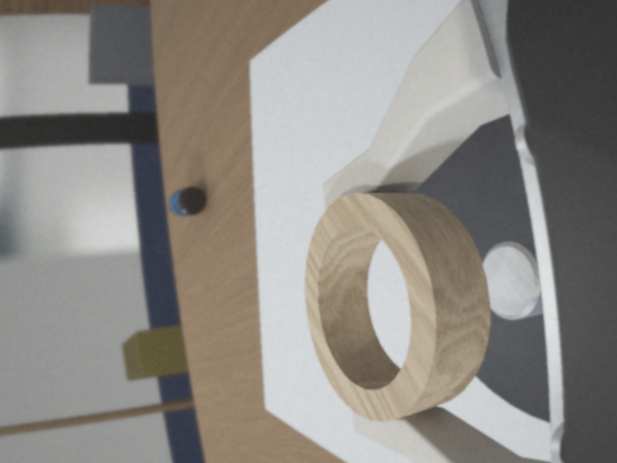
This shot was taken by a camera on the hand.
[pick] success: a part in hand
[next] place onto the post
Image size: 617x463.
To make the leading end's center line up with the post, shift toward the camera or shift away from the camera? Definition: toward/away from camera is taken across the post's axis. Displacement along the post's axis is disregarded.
away
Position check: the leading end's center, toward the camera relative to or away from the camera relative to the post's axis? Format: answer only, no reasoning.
toward
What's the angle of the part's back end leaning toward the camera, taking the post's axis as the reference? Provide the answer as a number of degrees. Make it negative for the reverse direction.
-2
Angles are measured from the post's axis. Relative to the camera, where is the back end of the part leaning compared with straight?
Away from the camera
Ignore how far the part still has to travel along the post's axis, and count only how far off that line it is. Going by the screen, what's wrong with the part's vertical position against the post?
It's low
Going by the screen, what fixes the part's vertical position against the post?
Bring it higher
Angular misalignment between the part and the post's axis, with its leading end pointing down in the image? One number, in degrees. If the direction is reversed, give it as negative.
-1
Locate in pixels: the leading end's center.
(411, 300)
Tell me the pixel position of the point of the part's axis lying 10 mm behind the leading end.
(369, 307)
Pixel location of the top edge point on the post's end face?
(501, 247)
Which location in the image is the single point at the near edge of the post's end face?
(534, 277)
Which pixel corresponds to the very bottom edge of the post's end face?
(510, 315)
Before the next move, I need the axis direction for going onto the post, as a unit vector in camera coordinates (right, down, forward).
[0.88, -0.10, 0.46]
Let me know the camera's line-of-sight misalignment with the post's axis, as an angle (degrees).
37 degrees
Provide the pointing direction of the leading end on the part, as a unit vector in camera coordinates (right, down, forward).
[0.90, -0.12, 0.42]
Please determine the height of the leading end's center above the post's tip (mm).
34 mm
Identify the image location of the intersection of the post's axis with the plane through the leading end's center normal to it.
(403, 293)
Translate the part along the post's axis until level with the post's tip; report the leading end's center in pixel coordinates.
(513, 287)
